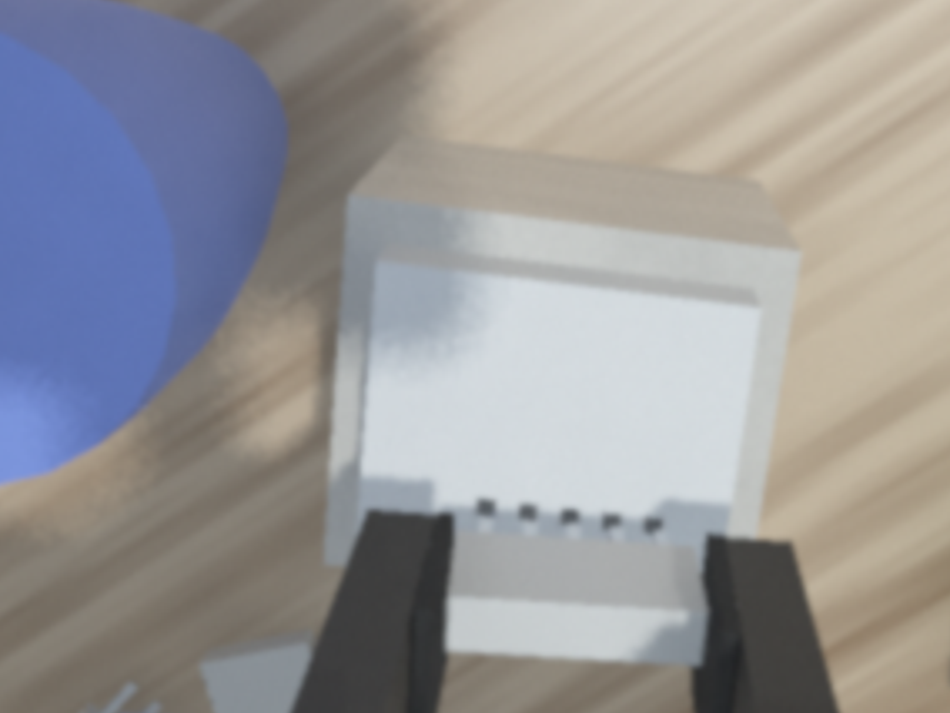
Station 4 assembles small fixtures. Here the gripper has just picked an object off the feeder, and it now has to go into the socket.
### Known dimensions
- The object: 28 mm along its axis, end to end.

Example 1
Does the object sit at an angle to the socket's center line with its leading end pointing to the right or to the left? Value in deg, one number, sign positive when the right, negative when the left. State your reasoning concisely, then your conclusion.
Leading end at (573,530)
20 mm back along its center line: (575,600)
If it were straight, that would be at (569,594)
The difference has a component of 5.8 px to the right
At about 9.45 px/mm, that's 5.8 / 9.45 = 0.6 mm
Its back end leans asin(0.6 / 20) = 2° that way, so its leading end points to the left
So: -2
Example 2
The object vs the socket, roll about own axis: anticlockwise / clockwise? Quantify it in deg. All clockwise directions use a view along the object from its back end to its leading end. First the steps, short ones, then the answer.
Across its leading end, its midline runs from (479,524) to (666,536)
Matched to the socket, that would run from (479,521) to (665,539)
So it's rolled about 2° anticlockwise
So: 2 degrees anticlockwise
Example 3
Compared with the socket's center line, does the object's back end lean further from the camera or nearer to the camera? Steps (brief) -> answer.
Leading end at (573,530)
20 mm back along its center line: (575,600)
If it were straight, that would be at (569,594)
The difference has a component of 5.9 px further from the camera
At about 8.76 px/mm, that's 5.9 / 8.76 = 0.7 mm
Its back end leans asin(0.7 / 20) = 2° that way, so its leading end points nearer to the camera
So: Further
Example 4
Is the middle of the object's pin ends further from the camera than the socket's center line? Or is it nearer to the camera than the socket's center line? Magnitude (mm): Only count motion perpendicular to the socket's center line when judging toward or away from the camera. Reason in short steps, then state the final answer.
Leading end at (573,530), socket at (569,518)
Gap along the axis ≈ 6.6 mm
Pushed straight in, it lands at (574,511)
Its miss has a component of 6.5 px nearer to the camera
Scale that way ≈ 7.83 px/mm
Offset = 6.5 / 7.83 = 0.8 mm
So: 0.8 mm nearer
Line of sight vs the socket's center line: 19 degrees
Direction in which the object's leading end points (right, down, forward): [-0.06, -0.38, 0.92]
